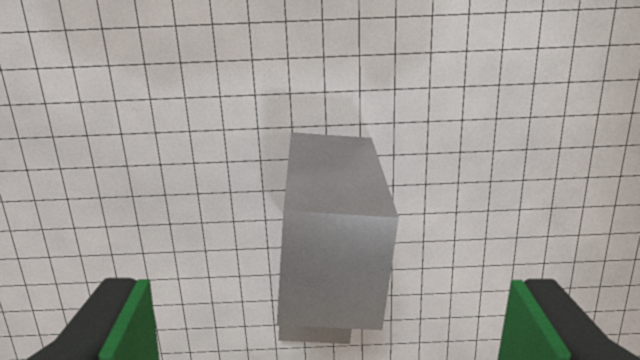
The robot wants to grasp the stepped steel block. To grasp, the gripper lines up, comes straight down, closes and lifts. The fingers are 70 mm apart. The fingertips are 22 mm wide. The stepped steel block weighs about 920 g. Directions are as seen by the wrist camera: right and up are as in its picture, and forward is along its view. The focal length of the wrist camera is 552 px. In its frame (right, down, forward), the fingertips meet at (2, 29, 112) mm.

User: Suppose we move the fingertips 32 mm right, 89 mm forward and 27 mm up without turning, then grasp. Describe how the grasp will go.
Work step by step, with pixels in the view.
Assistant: Open fingertips: (317, 187) and (509, 188)
Their height above the table: 35 mm
Way in: a finger hits the stepped steel block at (312, 270).
Answer: A finger hits the stepped steel block on the way in.
